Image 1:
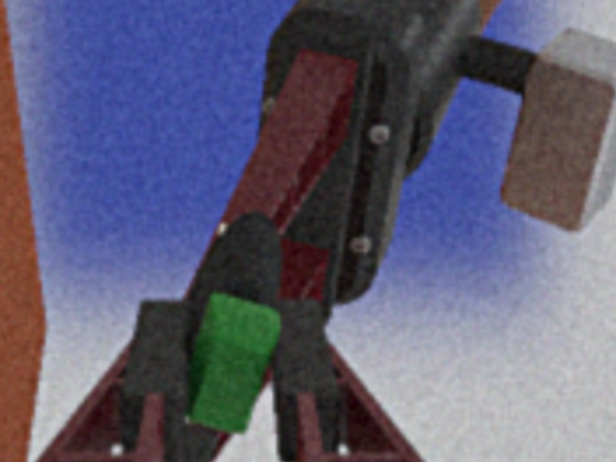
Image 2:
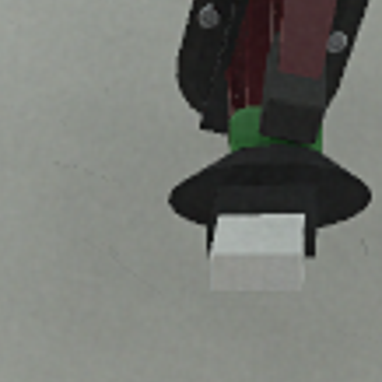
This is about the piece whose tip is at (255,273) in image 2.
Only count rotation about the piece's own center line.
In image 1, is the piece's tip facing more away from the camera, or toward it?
Away

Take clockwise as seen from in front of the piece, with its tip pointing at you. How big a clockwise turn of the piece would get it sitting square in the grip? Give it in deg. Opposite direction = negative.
17
